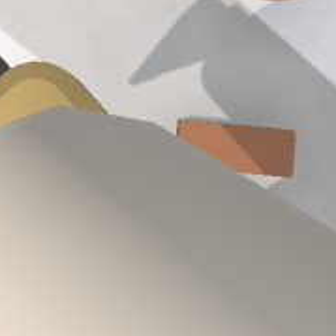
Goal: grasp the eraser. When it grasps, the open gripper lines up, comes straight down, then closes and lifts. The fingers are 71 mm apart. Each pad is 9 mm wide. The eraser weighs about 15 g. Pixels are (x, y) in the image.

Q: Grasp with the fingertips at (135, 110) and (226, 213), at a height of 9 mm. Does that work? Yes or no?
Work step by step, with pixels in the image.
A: Way in: clear.
The fingers overlap it by 4 mm from their tips.
They only catch its edge, so the first finger pushes it aside.
Answer: No
